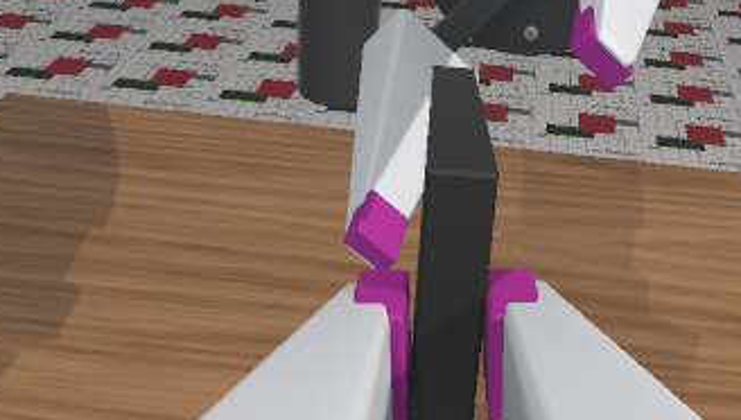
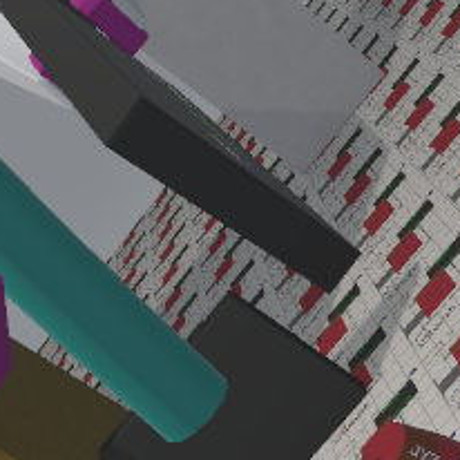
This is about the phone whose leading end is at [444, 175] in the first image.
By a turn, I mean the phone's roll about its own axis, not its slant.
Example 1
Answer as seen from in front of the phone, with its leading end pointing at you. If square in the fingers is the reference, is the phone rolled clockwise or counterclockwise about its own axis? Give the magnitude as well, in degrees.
5 deg counterclockwise
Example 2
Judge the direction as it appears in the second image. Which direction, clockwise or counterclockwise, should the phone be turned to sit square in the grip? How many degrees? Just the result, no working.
5 deg clockwise
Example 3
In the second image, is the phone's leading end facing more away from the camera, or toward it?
Toward
